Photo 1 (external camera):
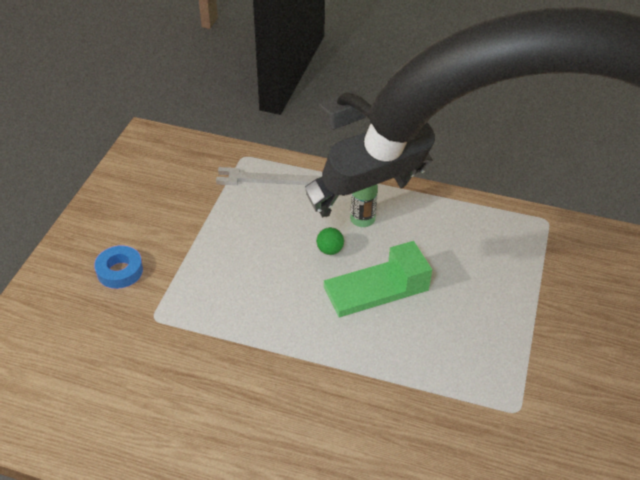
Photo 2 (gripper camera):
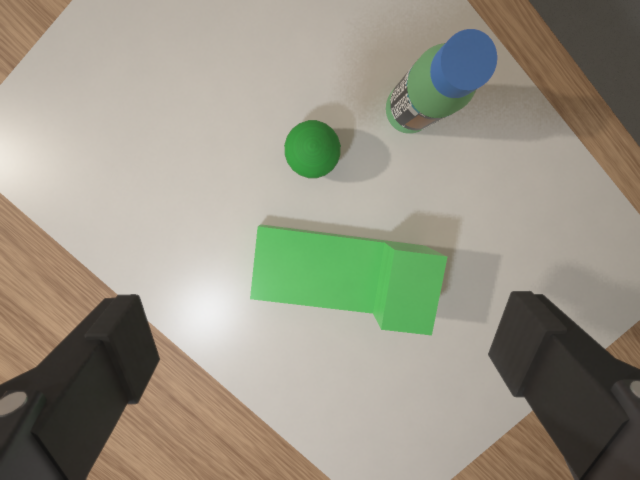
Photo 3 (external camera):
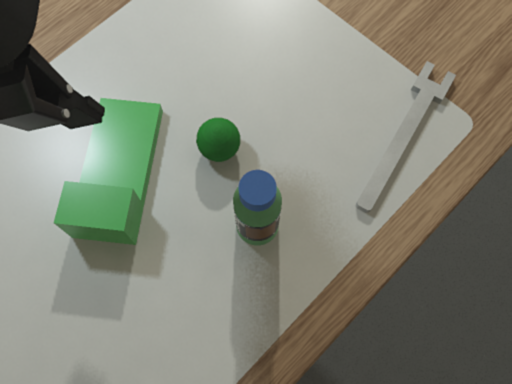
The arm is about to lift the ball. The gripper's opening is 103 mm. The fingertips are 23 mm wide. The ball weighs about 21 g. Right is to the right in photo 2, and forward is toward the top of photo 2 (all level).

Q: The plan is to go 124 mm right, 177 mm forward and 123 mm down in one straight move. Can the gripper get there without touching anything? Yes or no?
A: Yes
